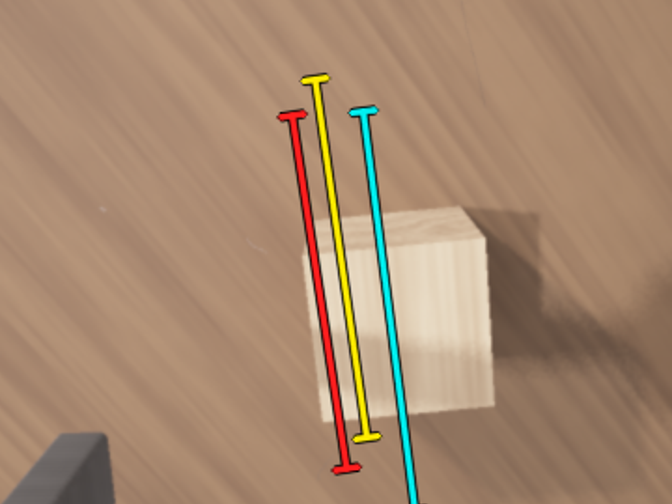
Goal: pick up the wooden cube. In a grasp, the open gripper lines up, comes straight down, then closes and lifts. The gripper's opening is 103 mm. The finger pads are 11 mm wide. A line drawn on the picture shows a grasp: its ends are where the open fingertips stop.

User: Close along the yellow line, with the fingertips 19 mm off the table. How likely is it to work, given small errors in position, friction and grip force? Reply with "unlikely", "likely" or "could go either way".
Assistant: likely
